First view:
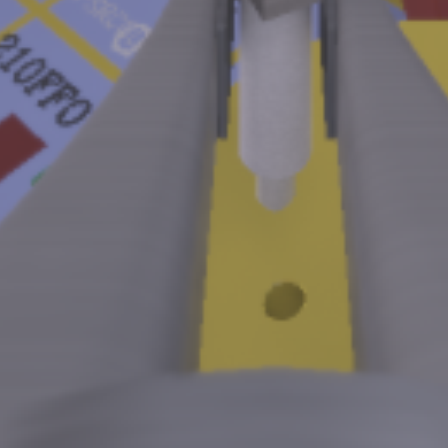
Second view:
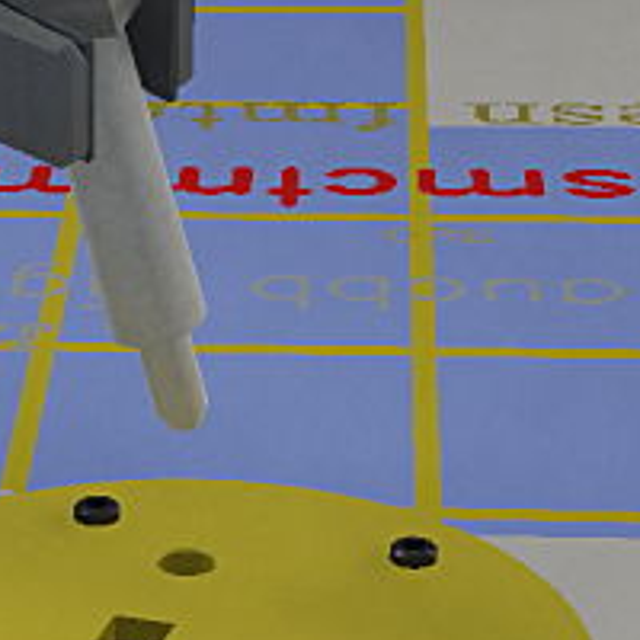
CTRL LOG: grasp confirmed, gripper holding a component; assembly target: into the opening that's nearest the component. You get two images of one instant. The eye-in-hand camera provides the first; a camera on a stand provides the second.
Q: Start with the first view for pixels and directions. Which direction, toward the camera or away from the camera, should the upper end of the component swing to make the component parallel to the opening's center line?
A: away
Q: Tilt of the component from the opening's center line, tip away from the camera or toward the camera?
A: away
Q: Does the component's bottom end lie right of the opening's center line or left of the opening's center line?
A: right
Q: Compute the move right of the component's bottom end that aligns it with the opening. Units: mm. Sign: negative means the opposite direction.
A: -3.2
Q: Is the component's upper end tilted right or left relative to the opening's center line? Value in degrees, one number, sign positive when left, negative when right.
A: -12
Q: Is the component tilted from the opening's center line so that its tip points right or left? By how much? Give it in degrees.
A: 12° left
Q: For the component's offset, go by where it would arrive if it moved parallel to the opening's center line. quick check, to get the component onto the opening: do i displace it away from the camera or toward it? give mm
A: toward the camera, 1.5 mm
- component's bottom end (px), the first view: (275, 200)
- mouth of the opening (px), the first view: (283, 299)
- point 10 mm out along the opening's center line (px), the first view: (263, 247)
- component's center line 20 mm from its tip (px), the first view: (275, 90)
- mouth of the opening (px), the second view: (186, 561)
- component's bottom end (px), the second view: (186, 422)
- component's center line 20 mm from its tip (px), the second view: (128, 217)
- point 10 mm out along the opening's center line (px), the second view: (186, 457)
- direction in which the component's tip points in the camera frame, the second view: [0.27, 0.80, 0.53]
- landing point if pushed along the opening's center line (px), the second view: (186, 579)
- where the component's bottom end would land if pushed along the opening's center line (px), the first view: (304, 280)
